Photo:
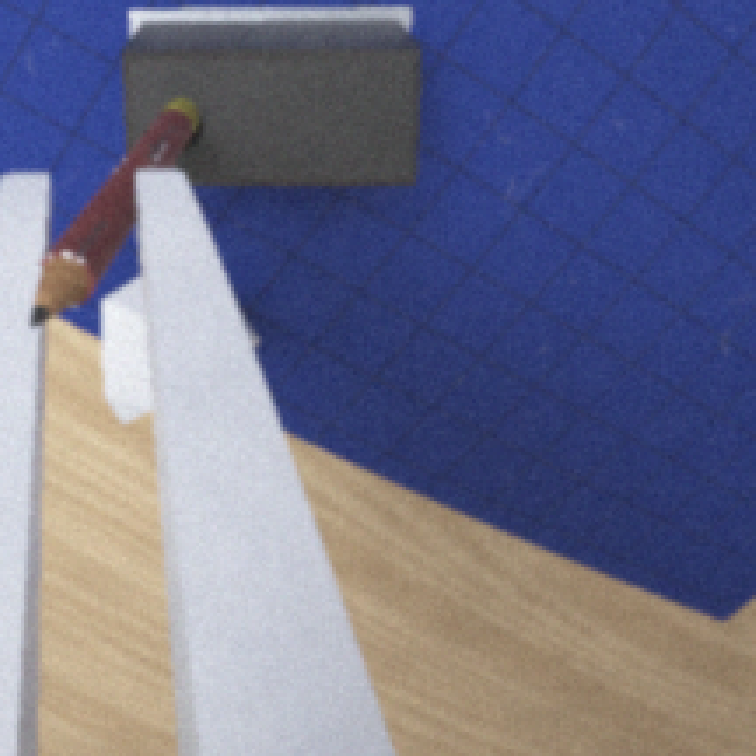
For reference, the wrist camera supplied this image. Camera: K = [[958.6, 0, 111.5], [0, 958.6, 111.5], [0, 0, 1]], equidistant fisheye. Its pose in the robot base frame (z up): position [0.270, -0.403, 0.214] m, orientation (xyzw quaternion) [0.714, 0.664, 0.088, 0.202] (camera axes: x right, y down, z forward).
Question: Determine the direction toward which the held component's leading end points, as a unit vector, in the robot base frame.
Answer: [0.19, 0.08, -0.98]
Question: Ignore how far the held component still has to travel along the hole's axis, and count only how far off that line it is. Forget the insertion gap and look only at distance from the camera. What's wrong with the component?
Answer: Too close to the camera.
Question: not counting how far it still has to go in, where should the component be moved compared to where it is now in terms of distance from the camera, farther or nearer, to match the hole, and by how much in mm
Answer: farther, 3 mm
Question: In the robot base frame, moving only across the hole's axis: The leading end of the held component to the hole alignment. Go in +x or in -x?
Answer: +x
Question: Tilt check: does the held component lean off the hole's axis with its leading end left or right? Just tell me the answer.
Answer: right
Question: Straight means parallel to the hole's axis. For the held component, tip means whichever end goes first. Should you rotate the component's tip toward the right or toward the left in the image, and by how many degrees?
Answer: Toward the left, 5°
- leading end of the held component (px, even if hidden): [182, 114]
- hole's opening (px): [182, 128]
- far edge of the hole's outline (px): [176, 146]
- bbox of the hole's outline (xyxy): [163, 109, 201, 146]
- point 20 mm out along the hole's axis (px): [173, 158]
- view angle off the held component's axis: 17 deg
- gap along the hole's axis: 0 mm
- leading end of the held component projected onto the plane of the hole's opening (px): [182, 114]
